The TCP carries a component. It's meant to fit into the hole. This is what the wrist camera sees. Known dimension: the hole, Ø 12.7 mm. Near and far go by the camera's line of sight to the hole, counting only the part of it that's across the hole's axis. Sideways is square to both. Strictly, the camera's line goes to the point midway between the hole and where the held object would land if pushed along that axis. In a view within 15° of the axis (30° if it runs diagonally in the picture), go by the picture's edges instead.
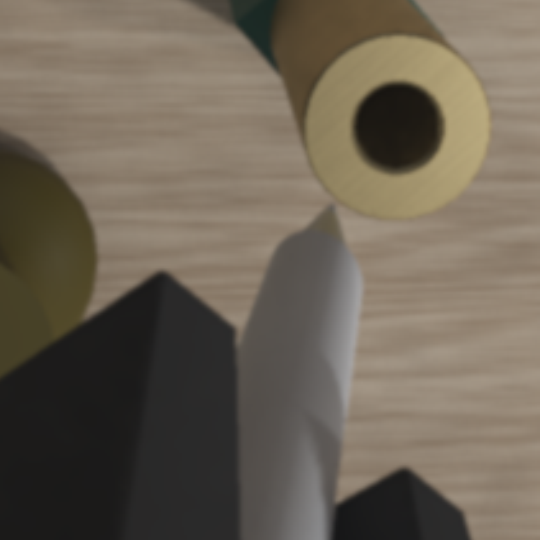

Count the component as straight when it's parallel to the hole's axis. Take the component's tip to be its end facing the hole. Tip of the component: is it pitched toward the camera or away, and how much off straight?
Away, 13.5°
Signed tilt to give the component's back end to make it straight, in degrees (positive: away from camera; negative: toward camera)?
+13.5°
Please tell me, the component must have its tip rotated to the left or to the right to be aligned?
To the left.
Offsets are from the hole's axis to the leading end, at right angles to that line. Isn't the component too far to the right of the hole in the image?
No
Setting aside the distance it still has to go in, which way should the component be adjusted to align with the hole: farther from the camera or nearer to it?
Nearer
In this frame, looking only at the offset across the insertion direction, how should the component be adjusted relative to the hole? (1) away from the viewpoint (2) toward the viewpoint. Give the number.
2
